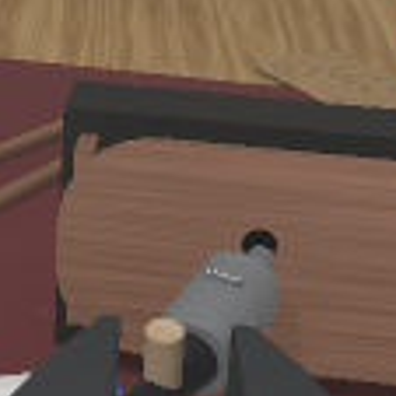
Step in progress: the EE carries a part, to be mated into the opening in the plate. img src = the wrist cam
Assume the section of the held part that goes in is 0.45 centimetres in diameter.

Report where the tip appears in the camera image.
[262, 258]
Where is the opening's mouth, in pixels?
[259, 245]
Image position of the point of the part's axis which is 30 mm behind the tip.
[178, 370]
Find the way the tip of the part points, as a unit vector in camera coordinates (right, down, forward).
[0.47, -0.35, 0.81]
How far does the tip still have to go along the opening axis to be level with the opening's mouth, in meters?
0.007 m
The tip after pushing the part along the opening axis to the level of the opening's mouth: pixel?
[262, 237]
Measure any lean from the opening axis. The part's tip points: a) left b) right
b
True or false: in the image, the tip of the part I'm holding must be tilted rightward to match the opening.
False
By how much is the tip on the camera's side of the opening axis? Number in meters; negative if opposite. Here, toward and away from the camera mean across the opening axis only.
+0.001
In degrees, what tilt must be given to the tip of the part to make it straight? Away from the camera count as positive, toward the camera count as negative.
+3°
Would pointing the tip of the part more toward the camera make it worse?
Yes
